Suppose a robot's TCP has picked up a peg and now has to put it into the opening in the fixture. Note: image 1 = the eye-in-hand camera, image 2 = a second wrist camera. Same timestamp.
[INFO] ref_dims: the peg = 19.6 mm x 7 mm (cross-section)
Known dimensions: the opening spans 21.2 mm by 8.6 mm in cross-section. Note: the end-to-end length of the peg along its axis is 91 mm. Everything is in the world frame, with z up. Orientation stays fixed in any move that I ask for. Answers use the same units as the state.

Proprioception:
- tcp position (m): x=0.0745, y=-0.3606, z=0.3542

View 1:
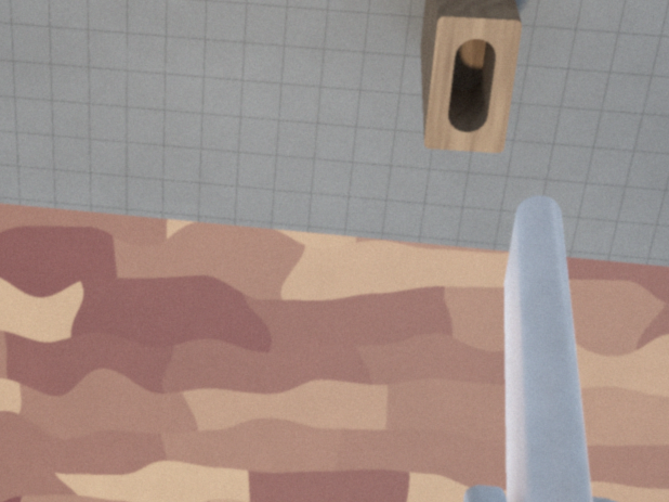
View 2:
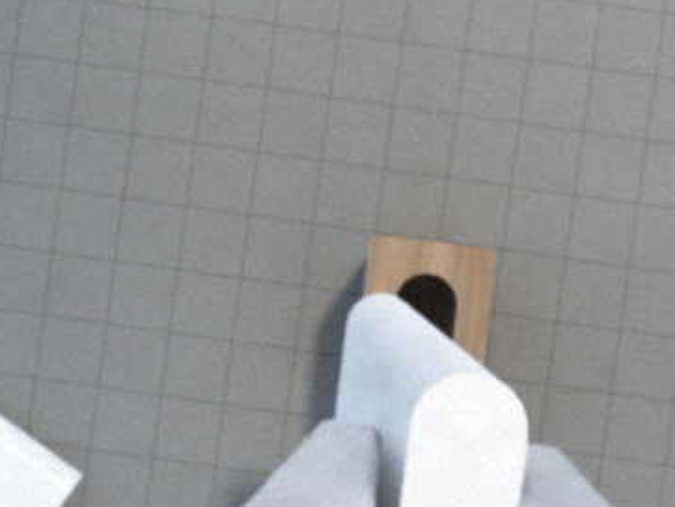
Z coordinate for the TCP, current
0.3542 m

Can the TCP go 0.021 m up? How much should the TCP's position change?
x=0.0000, y=0.0000, z=0.0210
